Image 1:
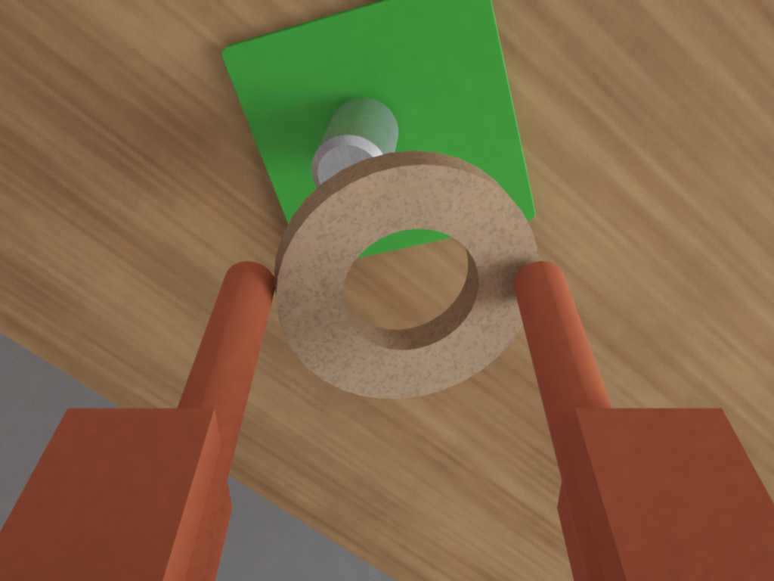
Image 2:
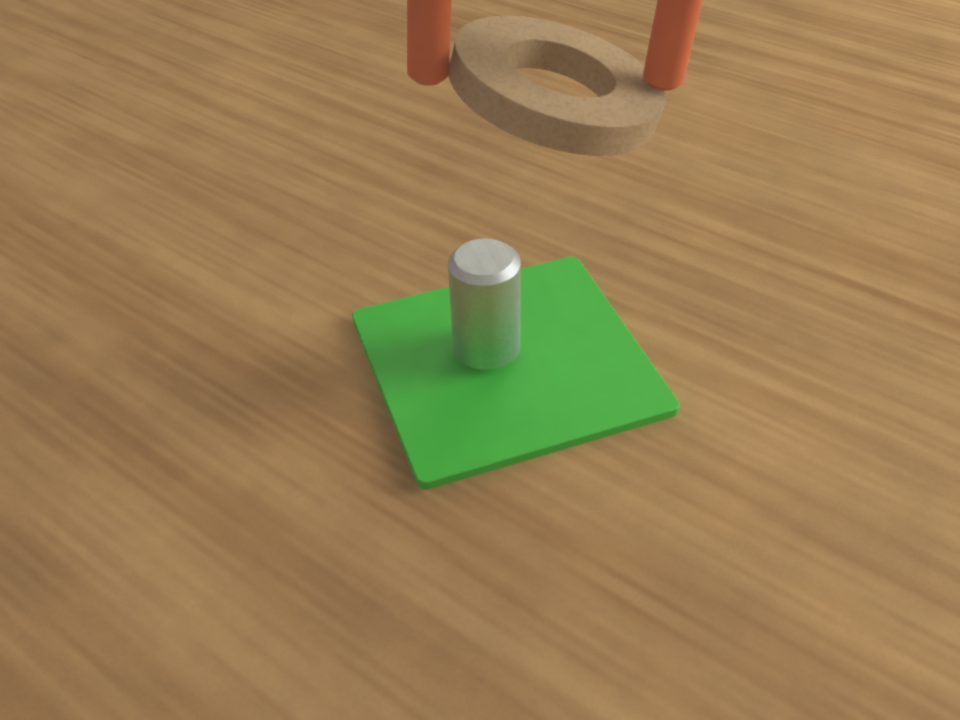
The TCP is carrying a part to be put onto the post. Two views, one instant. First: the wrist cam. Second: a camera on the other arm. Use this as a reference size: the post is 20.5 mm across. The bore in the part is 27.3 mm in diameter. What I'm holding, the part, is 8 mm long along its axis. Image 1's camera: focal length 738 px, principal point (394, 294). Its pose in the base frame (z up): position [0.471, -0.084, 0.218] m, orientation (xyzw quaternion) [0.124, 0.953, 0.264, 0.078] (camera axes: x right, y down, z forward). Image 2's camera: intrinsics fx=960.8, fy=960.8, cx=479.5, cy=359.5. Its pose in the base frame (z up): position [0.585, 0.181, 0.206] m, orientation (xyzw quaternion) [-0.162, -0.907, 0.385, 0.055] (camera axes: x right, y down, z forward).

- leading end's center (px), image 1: (403, 273)
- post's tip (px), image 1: (348, 175)
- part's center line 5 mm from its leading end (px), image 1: (408, 285)
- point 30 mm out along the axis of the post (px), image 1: (331, 226)
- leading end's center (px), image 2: (552, 96)
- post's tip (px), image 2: (483, 256)
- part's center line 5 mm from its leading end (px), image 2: (558, 77)
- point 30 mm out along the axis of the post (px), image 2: (481, 163)
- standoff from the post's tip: 48.5 mm
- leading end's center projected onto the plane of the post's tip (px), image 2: (547, 254)
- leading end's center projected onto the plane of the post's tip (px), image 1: (417, 180)

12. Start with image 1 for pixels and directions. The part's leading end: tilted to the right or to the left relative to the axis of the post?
left

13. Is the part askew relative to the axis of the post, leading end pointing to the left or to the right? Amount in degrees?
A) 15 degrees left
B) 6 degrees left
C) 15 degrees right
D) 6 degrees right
A

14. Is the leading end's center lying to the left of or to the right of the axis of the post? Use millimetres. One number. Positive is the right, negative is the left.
17.5

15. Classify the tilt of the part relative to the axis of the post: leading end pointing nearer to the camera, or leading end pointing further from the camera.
further

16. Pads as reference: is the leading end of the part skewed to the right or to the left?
left
